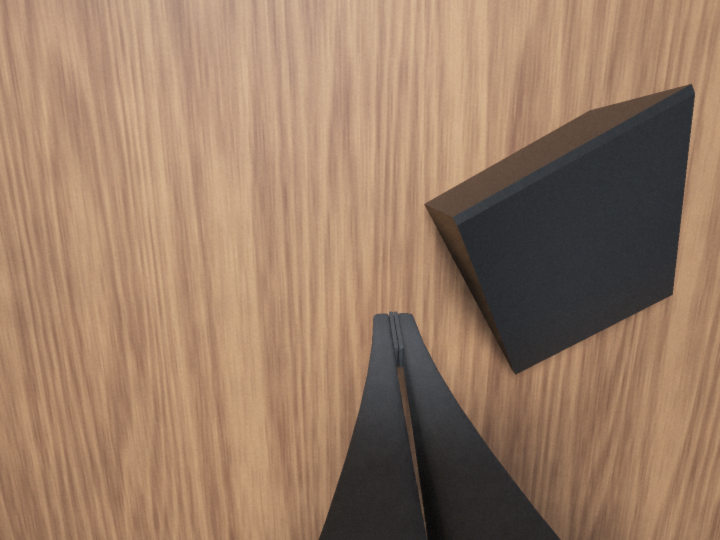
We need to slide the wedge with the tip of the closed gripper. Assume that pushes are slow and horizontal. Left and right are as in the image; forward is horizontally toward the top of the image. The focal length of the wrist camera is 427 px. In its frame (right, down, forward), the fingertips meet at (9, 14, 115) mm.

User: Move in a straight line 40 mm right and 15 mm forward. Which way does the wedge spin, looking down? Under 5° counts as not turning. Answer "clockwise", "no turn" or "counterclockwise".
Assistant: counterclockwise

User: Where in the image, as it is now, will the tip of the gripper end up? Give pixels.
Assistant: (544, 267)
